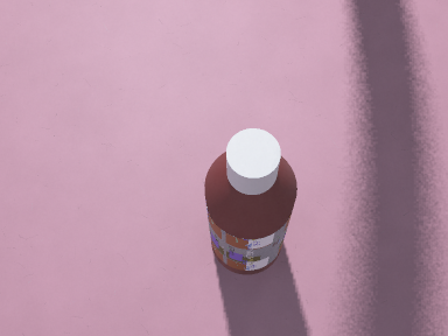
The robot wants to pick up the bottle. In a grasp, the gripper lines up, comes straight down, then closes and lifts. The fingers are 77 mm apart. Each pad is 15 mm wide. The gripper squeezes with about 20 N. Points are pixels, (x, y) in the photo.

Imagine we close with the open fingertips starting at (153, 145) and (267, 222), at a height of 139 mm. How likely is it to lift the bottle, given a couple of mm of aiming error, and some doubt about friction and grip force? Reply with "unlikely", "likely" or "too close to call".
unlikely
